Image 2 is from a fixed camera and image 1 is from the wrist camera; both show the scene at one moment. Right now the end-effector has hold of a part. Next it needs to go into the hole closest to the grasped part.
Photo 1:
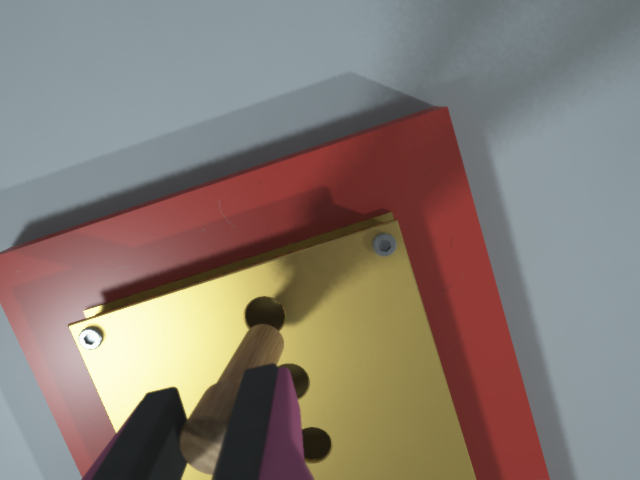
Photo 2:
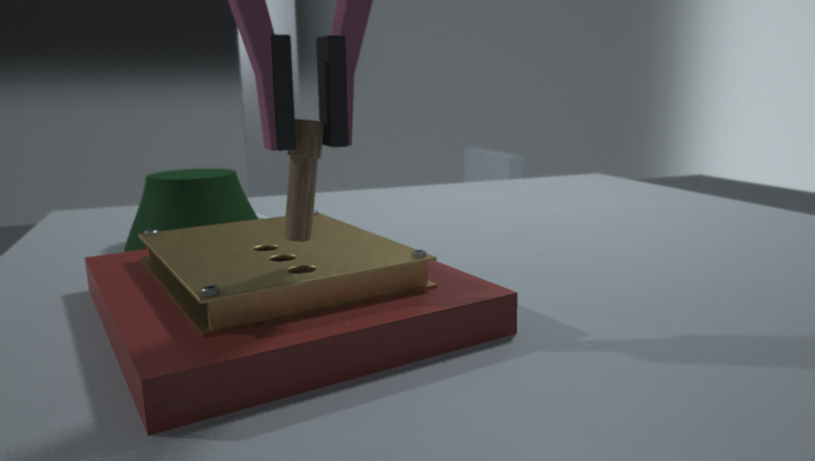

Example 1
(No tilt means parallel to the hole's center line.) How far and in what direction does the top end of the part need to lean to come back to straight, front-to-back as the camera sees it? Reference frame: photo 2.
3° toward the camera
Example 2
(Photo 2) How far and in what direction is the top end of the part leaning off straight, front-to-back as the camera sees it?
3° away from the camera
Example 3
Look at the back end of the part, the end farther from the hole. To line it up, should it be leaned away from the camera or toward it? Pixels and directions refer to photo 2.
Toward it
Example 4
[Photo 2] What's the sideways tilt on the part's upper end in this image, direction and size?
Right, 8°
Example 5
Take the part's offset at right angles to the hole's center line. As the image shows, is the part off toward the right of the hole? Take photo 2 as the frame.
No
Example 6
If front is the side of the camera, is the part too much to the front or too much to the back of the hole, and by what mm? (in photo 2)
Too much to the back, 2.8 mm.
